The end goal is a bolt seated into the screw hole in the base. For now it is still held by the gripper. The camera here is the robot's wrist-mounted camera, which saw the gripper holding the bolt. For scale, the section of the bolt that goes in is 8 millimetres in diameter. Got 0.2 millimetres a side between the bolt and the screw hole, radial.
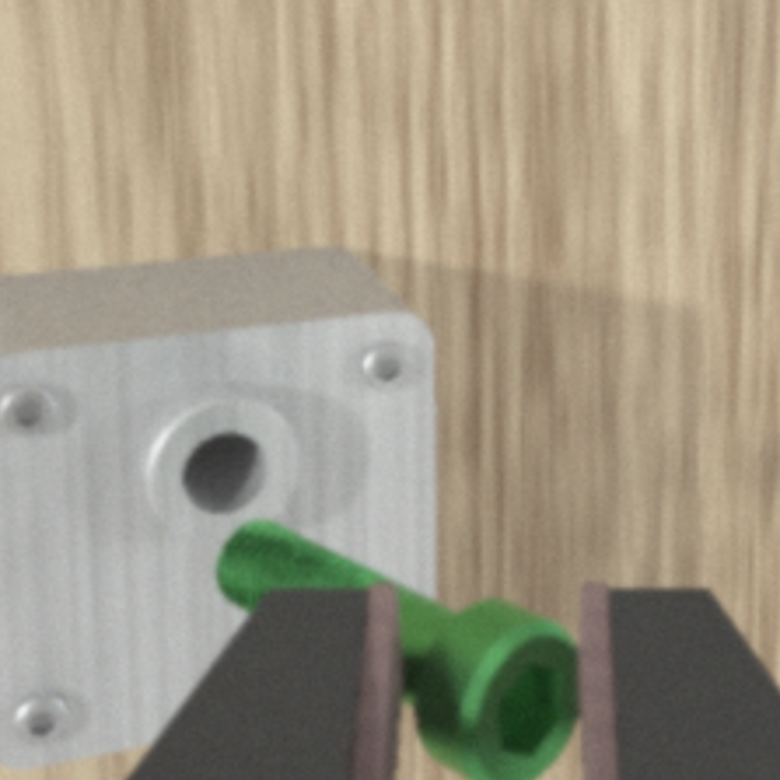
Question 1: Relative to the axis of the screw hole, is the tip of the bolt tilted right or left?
left
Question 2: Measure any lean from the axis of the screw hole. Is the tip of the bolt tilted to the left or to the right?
The tip is tilted to the left.
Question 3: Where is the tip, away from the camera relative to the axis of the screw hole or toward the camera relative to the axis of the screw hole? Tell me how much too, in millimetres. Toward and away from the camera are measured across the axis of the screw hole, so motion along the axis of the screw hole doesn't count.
away, 3.4 mm
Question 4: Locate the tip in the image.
[250, 561]
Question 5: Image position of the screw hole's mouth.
[225, 473]
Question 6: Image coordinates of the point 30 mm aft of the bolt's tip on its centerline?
[469, 677]
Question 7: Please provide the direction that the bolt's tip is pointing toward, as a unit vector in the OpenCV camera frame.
[-0.68, -0.05, 0.73]
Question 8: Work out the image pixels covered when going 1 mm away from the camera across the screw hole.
9.4
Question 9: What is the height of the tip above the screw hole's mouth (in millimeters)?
11.8 mm
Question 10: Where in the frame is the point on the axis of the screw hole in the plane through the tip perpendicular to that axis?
[248, 524]
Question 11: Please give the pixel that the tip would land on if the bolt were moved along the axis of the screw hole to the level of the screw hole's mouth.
[227, 507]
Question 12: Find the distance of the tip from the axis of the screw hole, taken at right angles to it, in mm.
3.5 mm
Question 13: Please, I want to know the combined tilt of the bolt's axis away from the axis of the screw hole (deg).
22 deg
